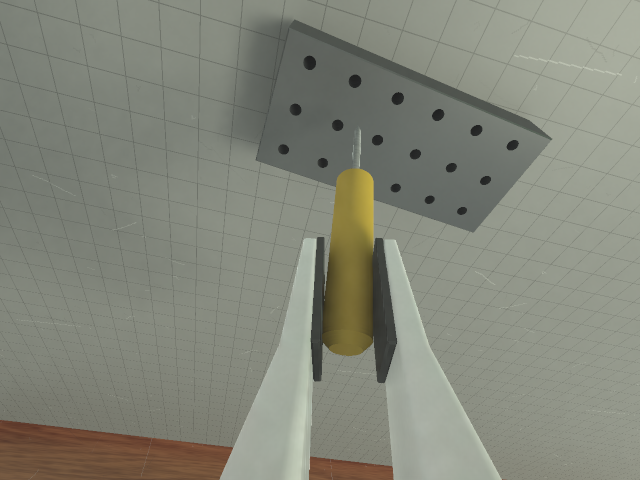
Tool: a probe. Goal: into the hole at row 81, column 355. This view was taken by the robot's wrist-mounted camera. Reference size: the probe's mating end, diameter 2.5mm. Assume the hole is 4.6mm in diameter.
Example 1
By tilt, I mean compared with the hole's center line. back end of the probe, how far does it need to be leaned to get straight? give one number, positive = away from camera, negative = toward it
-11°
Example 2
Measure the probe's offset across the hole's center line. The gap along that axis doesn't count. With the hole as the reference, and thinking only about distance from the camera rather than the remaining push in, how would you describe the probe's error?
Further from the camera than the target
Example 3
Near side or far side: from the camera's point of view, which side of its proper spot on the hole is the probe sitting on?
Far side
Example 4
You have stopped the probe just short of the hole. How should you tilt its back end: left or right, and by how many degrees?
Right, 6°
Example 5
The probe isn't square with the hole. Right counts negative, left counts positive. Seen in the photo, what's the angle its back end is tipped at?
6°
